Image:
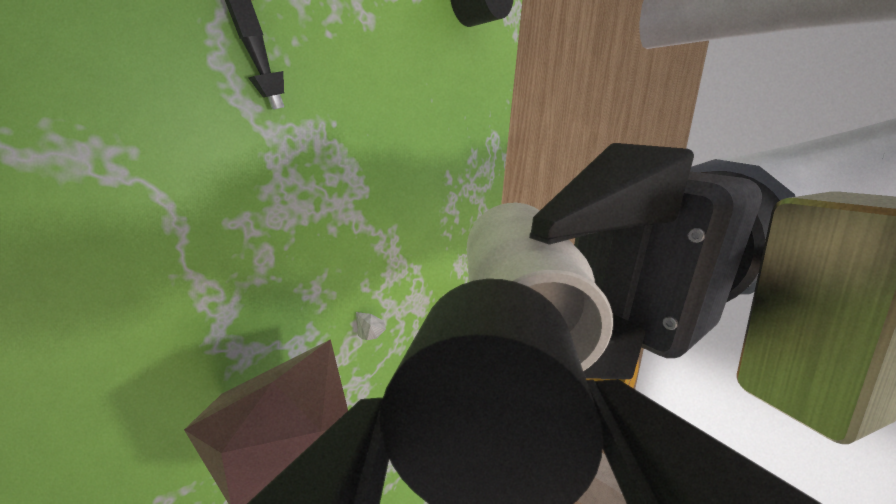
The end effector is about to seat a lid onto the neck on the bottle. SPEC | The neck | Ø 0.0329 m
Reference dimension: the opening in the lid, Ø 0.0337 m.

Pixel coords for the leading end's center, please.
(494, 350)
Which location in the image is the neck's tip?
(547, 330)
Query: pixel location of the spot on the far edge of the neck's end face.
(560, 380)
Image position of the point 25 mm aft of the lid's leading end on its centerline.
(487, 419)
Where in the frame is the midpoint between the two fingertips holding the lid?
(487, 401)
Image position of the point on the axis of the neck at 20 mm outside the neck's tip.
(570, 384)
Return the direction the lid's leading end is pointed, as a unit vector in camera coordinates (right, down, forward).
[0.17, -0.23, 0.96]
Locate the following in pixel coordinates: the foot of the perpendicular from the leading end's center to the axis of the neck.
(552, 342)
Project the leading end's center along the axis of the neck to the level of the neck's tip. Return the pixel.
(492, 338)
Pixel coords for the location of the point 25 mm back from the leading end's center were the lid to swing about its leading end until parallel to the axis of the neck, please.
(506, 433)
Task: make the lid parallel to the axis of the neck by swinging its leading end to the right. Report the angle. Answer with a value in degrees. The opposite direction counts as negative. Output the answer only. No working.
-6
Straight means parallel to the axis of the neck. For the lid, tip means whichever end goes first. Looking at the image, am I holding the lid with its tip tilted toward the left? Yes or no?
No
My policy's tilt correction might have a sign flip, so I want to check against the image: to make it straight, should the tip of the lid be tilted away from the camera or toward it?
The tip should be tilted toward the camera.
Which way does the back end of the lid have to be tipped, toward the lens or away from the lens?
Away from the lens
